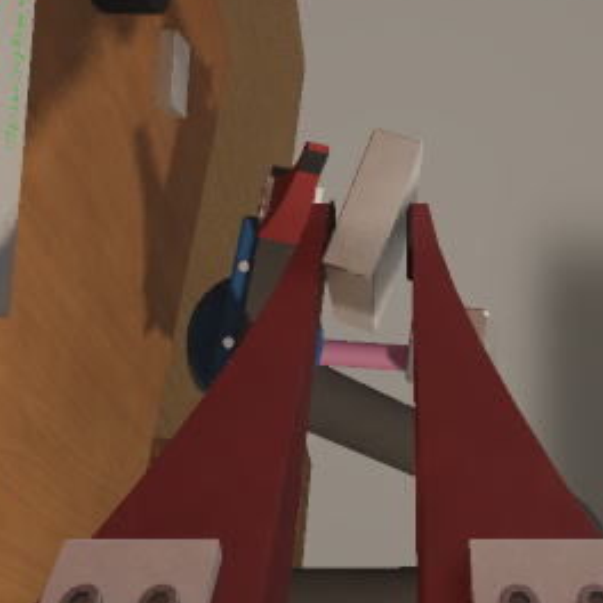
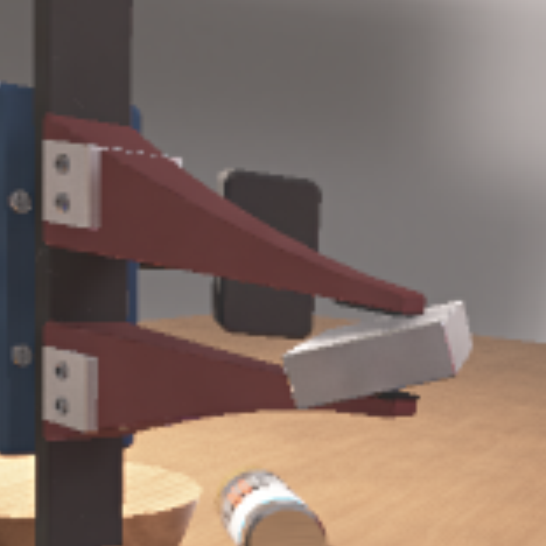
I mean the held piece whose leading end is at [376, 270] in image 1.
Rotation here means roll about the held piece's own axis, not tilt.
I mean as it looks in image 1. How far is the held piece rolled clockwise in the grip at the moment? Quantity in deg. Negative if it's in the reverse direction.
19.0

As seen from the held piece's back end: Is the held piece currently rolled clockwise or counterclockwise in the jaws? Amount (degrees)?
19.0° clockwise

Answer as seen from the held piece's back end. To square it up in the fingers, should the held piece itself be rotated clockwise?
no

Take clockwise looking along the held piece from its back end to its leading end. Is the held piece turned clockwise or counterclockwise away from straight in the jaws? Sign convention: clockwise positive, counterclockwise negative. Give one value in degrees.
19.0
